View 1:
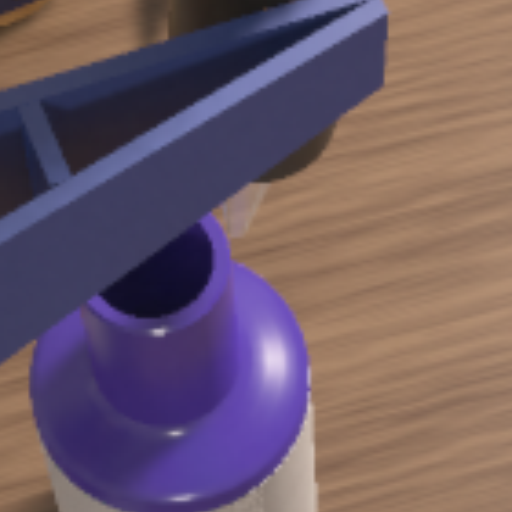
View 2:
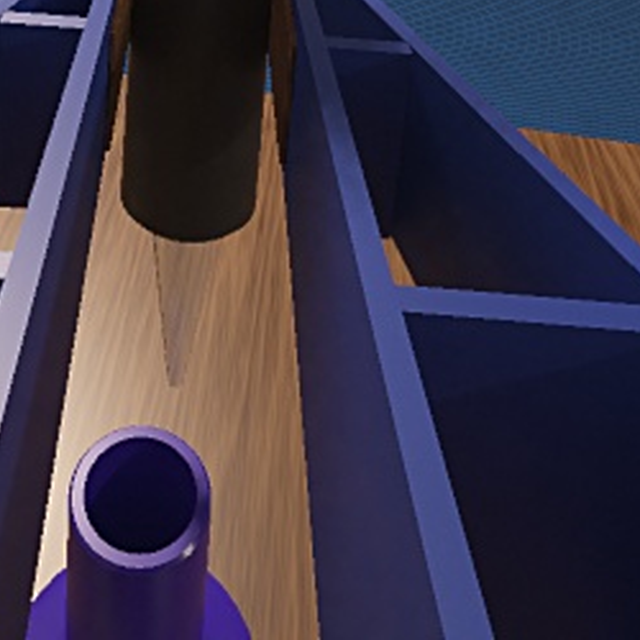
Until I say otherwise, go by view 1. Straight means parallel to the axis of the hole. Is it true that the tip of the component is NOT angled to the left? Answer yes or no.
no
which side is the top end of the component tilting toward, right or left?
right
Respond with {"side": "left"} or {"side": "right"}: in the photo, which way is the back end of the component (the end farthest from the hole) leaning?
{"side": "right"}
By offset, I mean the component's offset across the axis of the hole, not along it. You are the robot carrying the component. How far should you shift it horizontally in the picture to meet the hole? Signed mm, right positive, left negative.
-9 mm
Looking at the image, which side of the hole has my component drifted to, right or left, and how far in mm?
Right, 9 mm
